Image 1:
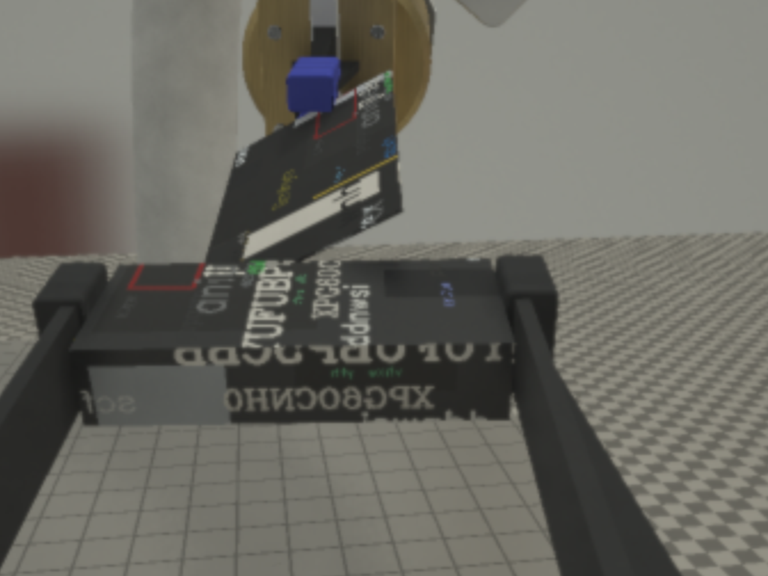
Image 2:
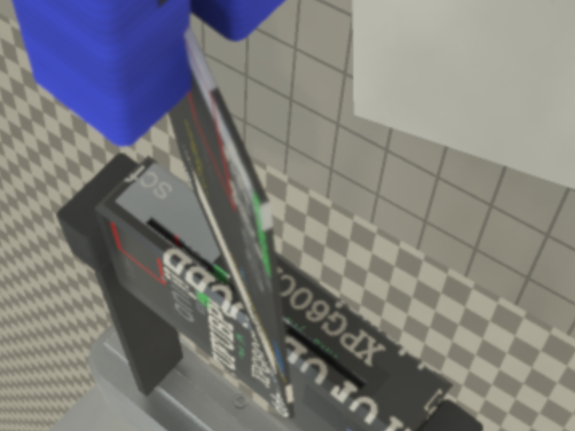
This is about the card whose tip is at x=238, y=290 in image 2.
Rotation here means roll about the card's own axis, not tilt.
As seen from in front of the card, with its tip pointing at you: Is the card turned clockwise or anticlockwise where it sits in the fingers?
anticlockwise

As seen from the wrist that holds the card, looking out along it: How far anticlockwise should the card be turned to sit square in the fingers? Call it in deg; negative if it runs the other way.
28
